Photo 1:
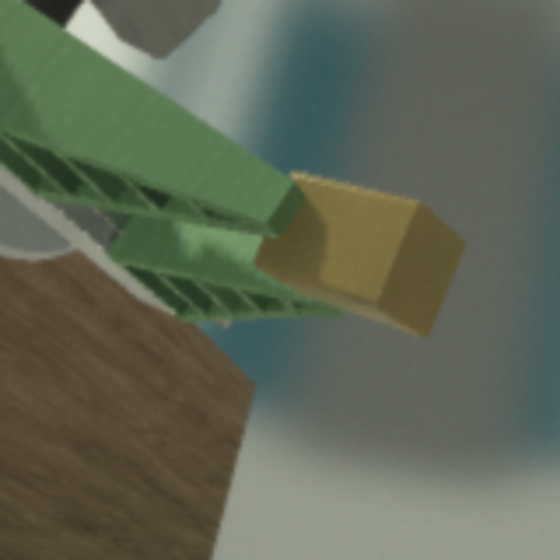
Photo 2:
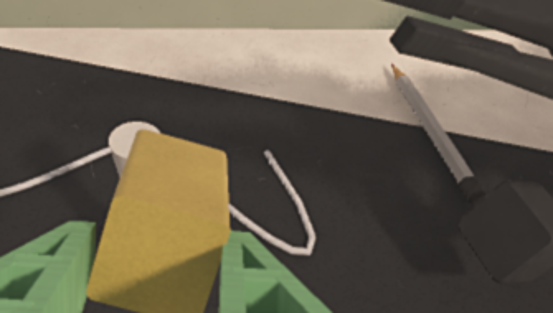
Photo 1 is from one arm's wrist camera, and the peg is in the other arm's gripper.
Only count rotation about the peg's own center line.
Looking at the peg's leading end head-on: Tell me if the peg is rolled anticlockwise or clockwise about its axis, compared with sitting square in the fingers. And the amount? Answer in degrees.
anticlockwise, 14°

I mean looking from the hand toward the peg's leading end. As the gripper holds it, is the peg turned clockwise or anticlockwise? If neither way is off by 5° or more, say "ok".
clockwise
